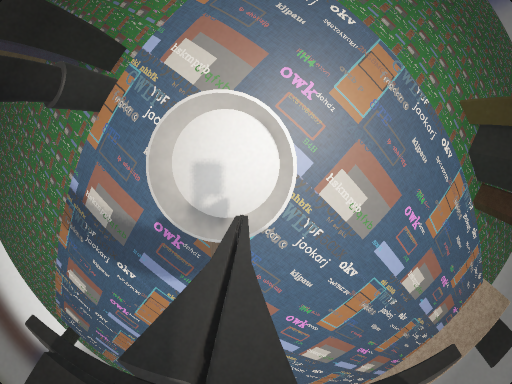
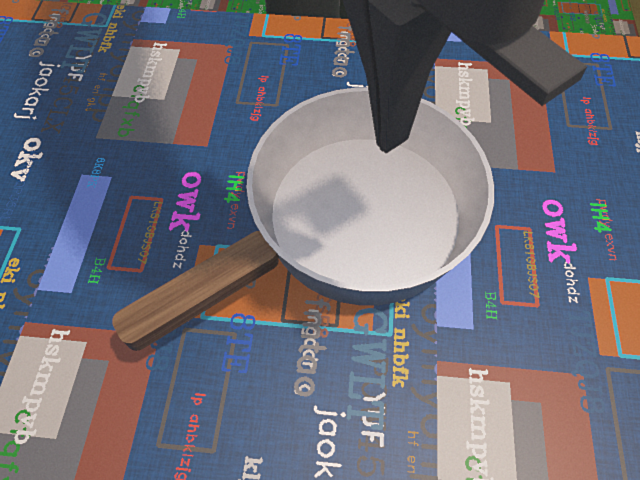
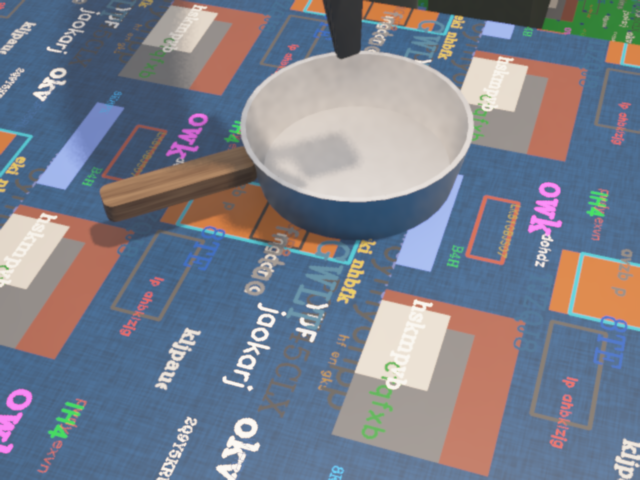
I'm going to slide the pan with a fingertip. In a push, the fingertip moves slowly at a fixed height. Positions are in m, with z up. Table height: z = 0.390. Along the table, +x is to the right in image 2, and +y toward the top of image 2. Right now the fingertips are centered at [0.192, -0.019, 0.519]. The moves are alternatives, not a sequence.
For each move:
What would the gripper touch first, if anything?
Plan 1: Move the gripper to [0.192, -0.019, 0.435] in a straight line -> Nothing
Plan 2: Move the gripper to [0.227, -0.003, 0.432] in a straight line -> Nothing
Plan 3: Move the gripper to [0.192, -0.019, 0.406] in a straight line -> Nothing
